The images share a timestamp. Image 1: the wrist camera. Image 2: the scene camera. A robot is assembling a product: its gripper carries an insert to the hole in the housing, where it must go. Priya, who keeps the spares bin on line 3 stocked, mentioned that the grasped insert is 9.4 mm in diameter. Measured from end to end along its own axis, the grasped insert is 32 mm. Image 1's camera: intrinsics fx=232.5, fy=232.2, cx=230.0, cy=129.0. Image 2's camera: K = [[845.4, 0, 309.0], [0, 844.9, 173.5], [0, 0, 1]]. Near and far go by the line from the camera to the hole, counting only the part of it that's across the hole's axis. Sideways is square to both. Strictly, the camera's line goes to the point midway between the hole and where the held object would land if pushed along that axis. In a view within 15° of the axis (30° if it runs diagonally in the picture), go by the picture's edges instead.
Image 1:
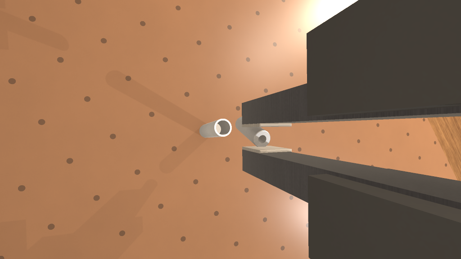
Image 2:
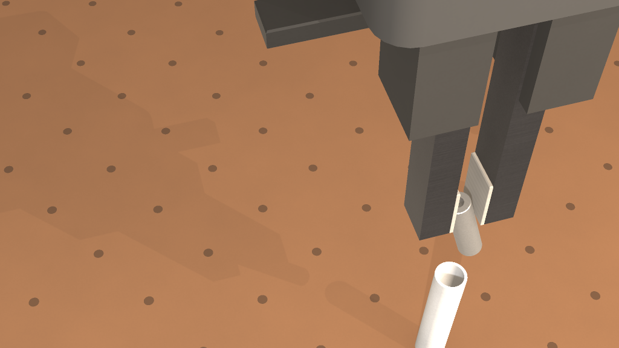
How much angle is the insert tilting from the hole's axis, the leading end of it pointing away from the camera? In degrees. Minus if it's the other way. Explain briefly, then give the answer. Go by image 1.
Leading end at [242, 123]
30 mm back along its center line: [261, 138]
If it were straight, that would be at [262, 119]
The difference has a component of 4.1 px toward the camera
At about 1.77 px/mm, that's 4.1 / 1.77 = 2.3 mm
Its tail end leans asin(2.3 / 30) = 4° that way, so its leading end points away from the camera
Answer: 4
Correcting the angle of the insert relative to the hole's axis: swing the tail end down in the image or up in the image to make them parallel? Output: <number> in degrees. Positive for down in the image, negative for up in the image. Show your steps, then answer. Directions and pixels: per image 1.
Leading end at [242, 123]
30 mm back along its center line: [261, 138]
If it were straight, that would be at [262, 119]
The difference has a component of 18.0 px down in the image
At about 1.94 px/mm, that's 18.0 / 1.94 = 9.3 mm
Its tail end leans asin(9.3 / 30) = 18° that way, so its leading end points up in the image
Answer: -18
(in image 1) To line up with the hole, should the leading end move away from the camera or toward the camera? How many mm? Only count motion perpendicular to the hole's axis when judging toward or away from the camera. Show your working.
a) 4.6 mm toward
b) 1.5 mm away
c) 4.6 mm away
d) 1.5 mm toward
Image 1: leading end at [242, 123], hole at [223, 127]
Image 2: leading end at [469, 245], hole at [451, 275]
Let g be the gap along the axis, d the offset away from image 1's camera, and s the offset downward in image 1
s ≈ 0.0 mm
In image 1 it looks 12.5 mm out along the axis: 0.28 g + 0.96 d = 12.5
In image 2 it looks 13.1 mm out along the axis: 0.55 g - 0.58 d - 0.6 s = 13.1
Solving: g = 28.7 mm, d = 4.6 mm
Answer: a
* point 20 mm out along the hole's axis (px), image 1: [231, 125]
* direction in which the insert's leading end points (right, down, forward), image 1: [-0.28, -0.27, 0.92]
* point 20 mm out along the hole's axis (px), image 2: [459, 248]
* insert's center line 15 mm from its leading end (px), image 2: [464, 225]
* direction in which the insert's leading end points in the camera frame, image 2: [0.28, 0.55, 0.79]
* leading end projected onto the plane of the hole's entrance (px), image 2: [457, 284]
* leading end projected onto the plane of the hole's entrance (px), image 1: [229, 126]
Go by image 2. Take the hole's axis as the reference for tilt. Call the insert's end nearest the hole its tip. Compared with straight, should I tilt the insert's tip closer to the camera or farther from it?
Closer to the camera.
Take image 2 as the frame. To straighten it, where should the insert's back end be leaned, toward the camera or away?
It should be leaned away from the camera.
